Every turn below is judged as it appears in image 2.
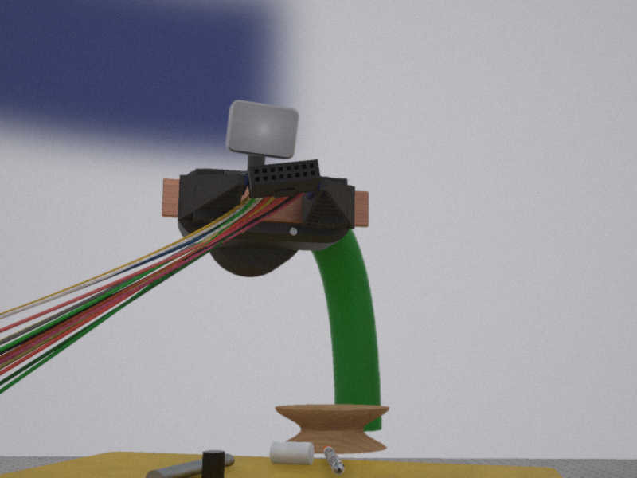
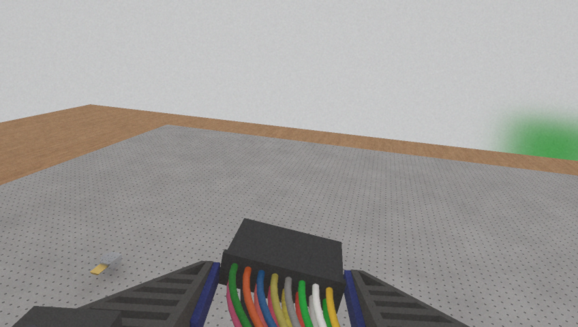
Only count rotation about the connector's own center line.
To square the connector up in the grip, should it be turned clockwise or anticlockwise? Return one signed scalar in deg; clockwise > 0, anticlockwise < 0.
-9
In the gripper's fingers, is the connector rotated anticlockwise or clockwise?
clockwise
